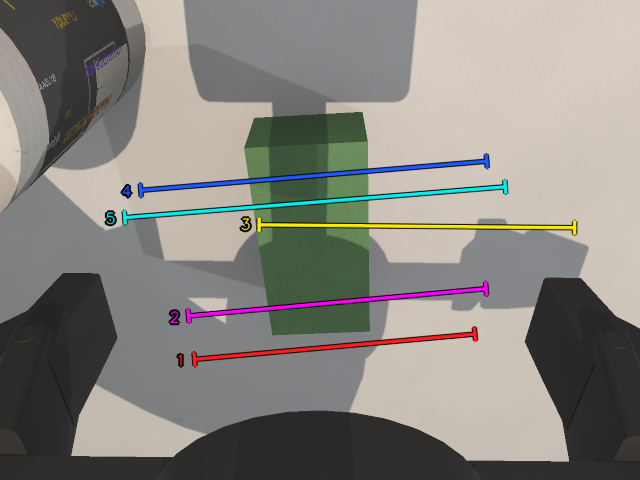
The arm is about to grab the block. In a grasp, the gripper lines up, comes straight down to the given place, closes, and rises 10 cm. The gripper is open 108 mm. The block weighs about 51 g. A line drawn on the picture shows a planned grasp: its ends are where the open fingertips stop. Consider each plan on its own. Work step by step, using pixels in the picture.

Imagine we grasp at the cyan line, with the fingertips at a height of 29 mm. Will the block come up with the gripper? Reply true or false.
Open fingertips: [124, 217] and [505, 186]
Way in: clear.
Between the pads: nothing. They close 5 mm short of it.
Answer: false

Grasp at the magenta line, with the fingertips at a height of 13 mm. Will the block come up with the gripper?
Open fingertips: [188, 315] and [486, 288]
Way in: clear.
The fingers overlap it by 11 mm from their tips.
Width at the pads: 33 mm
Once gripped, the pads press on it head-on.
Weight: about 51 g
Center of mass: [314, 229], 30 mm horizontally from the middle of where it's gripped
The pads can hold that.
Answer: Yes

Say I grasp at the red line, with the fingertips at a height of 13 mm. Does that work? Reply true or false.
Open fingertips: [194, 359] and [474, 334]
Way in: clear.
Between the pads: nothing. They close 5 mm to the side of it.
Answer: false
